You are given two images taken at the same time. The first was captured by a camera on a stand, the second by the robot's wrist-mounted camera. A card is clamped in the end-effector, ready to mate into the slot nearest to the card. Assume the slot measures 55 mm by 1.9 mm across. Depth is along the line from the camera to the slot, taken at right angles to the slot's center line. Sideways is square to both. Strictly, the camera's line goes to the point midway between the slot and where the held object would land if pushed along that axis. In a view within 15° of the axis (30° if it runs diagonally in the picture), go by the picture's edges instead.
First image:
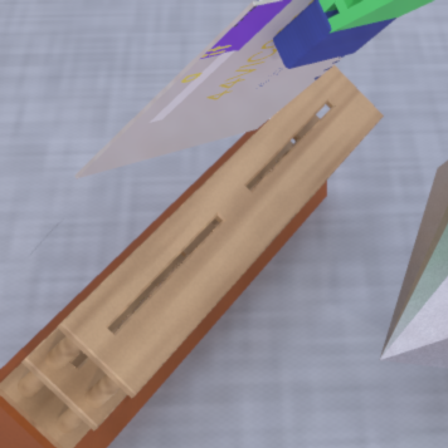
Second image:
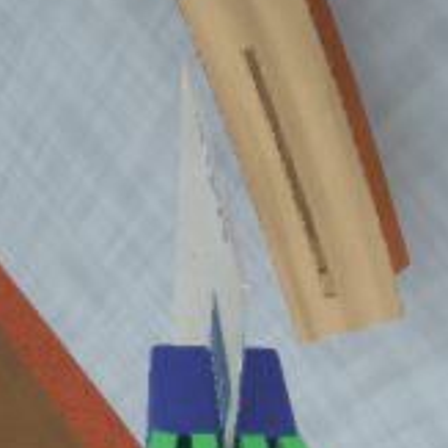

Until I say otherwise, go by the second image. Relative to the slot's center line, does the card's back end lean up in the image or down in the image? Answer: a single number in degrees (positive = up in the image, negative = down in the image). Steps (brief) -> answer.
Tip at [180, 201]
50 mm back along its center line: [200, 337]
If it were straight, that would be at [156, 282]
The difference has a component of 54.0 px down in the image
At about 6.8 px/mm, that's 54.0 / 6.8 = 7.9 mm
Its back end leans asin(7.9 / 50) = 9° that way, so its tip points up in the image
So: -9

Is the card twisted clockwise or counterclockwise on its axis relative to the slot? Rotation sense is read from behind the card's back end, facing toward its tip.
clockwise

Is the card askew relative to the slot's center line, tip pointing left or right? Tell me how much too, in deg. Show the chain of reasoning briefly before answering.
Tip at [180, 201]
50 mm back along its center line: [200, 337]
If it were straight, that would be at [156, 282]
The difference has a component of 47.5 px right
At about 7.22 px/mm, that's 47.5 / 7.22 = 6.6 mm
Its back end leans asin(6.6 / 50) = 8° that way, so its tip points left
So: left, 8°
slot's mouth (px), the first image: [169, 270]
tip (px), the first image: [169, 151]
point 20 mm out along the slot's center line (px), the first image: [211, 230]
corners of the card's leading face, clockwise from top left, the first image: [79, 174], [250, 127], [252, 130], [80, 177]
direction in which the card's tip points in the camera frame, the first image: [-0.56, 0.31, 0.77]
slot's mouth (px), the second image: [292, 175]
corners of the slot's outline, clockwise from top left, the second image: [243, 53], [252, 50], [334, 293], [325, 295]
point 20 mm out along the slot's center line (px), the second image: [296, 196]
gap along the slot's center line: 23.2 mm
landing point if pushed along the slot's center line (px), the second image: [187, 176]
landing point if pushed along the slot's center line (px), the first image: [123, 199]

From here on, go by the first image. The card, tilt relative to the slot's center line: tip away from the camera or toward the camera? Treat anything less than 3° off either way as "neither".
away

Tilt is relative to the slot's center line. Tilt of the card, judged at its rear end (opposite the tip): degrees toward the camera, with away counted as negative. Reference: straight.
11°
